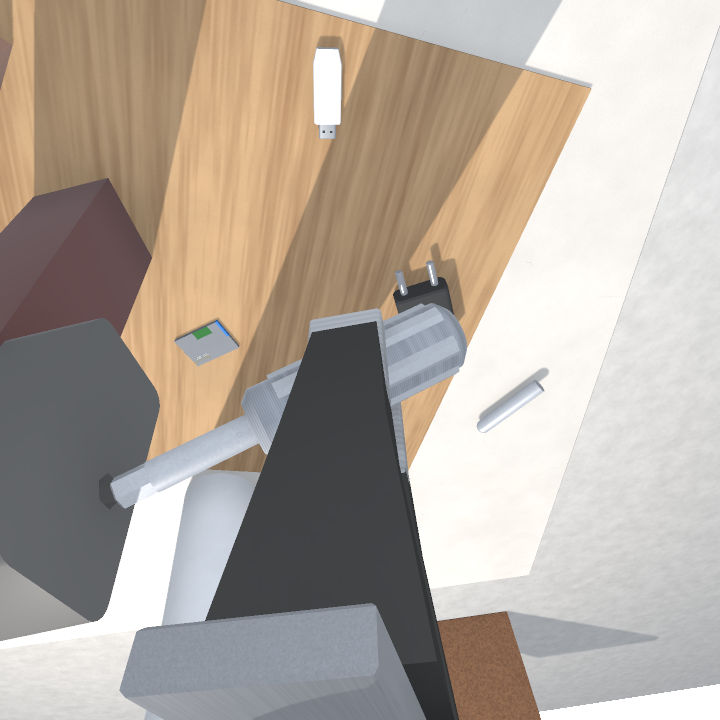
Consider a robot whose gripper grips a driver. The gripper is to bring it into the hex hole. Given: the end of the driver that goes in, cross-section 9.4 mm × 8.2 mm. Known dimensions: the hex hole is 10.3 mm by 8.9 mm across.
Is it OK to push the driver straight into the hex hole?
No. Tilt the driver's back end 14° down in the image and 13° towards the camera, pivoting on its tip. Shift the driver 1.3 mm up in the image and 1.2 mm away from the camera. Then guide it straight in.
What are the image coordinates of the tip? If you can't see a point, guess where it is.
(117, 494)
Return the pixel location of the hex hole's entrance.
(108, 490)
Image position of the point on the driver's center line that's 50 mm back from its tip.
(283, 413)
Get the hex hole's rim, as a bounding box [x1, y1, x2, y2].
[98, 473, 118, 508]
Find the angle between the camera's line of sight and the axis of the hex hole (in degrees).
59°
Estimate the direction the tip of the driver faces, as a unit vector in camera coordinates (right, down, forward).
[-0.88, 0.42, -0.20]
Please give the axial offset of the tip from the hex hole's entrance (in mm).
3.1 mm
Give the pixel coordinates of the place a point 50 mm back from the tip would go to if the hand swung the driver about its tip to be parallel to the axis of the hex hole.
(292, 455)
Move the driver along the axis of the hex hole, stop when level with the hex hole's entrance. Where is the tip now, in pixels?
(106, 496)
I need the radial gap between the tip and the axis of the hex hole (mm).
1.8 mm
